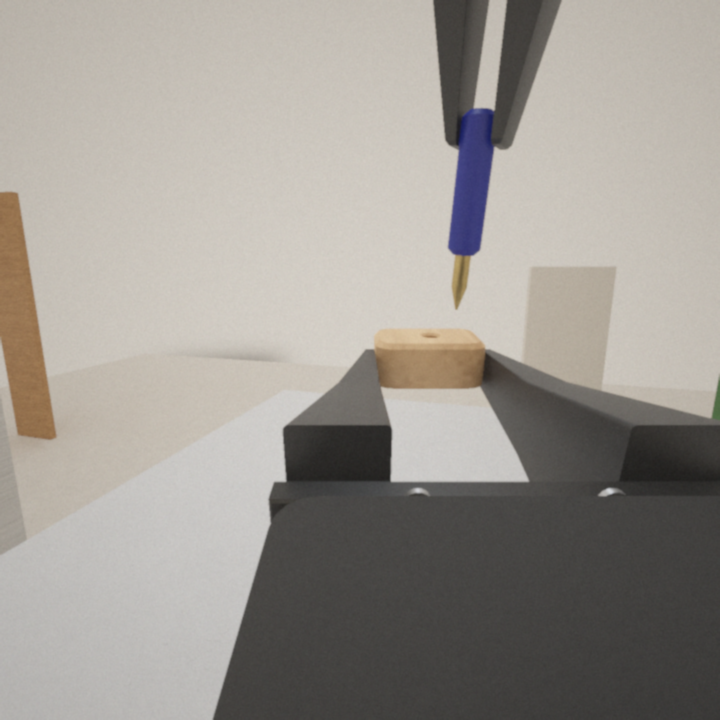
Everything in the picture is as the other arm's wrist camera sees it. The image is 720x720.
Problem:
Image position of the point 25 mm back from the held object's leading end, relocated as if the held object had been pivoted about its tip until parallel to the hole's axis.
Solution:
(461, 239)
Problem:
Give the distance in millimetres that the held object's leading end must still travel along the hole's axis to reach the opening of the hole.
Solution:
12.0 mm
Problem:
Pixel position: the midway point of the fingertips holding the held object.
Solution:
(478, 147)
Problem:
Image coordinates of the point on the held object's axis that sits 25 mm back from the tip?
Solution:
(465, 239)
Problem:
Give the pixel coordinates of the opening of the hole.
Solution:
(430, 335)
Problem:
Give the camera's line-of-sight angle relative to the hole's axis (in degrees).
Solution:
75
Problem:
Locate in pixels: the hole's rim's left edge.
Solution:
(422, 334)
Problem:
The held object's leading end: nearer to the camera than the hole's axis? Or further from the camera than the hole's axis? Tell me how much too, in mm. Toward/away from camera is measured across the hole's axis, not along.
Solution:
7.3 mm nearer
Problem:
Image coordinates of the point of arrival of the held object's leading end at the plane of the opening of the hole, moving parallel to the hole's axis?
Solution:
(453, 341)
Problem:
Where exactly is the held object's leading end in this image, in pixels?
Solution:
(456, 309)
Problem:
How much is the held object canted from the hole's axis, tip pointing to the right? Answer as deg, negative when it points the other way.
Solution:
-3
